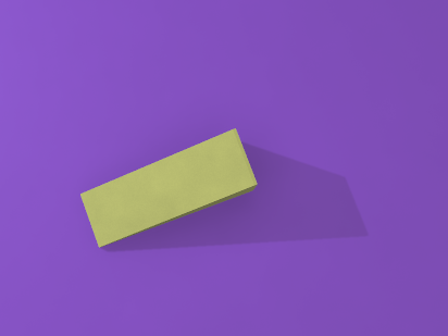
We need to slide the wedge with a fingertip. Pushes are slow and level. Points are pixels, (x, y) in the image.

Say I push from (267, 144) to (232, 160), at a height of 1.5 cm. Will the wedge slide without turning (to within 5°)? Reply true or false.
true
